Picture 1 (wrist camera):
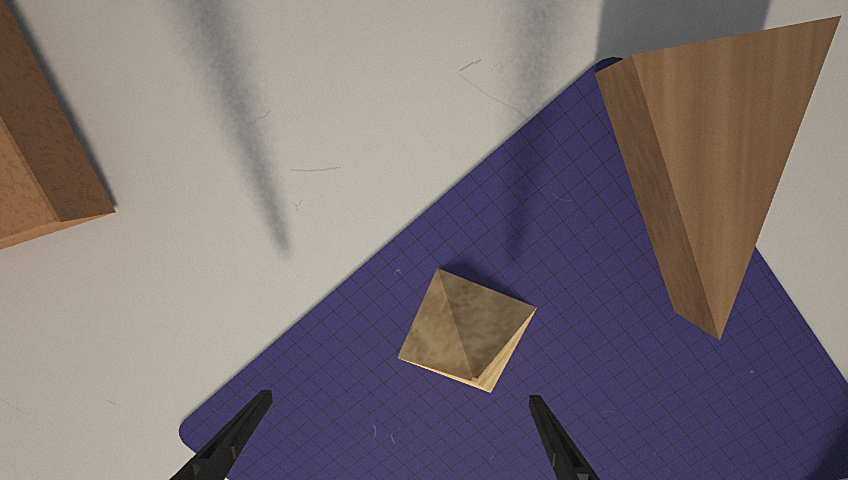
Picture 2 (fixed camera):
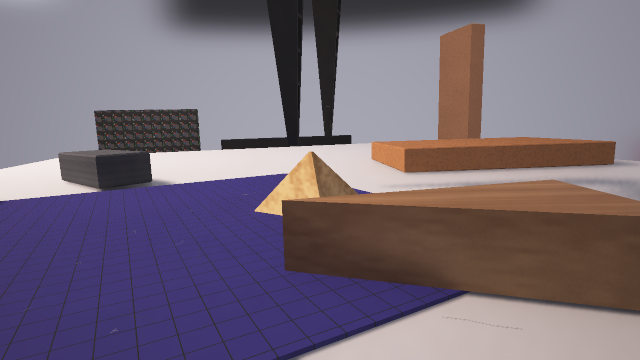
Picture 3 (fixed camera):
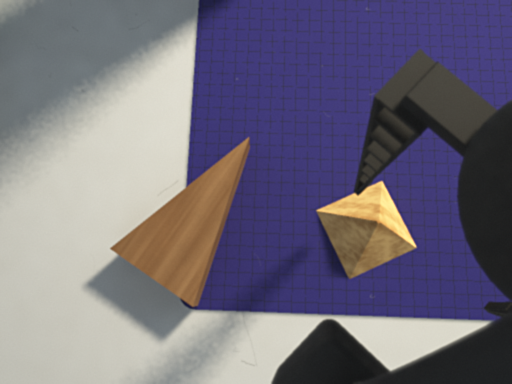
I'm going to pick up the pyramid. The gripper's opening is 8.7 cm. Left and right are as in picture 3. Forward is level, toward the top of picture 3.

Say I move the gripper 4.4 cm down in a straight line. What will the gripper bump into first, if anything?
The pyramid
